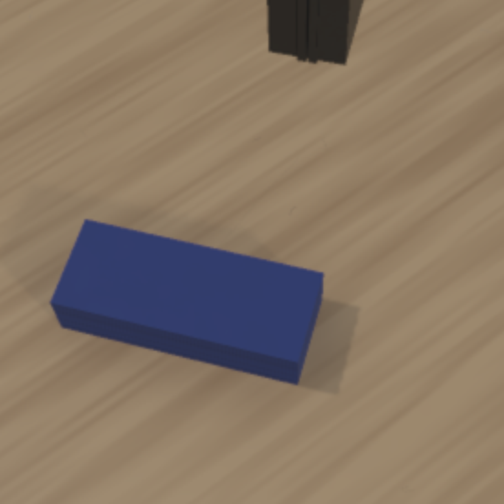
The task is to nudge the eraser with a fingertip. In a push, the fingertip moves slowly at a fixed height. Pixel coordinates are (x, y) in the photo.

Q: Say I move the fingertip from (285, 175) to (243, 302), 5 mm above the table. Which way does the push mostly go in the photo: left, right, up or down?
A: down

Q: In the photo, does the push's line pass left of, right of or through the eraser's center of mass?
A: Right of it

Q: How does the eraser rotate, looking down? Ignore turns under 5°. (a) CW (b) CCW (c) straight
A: a
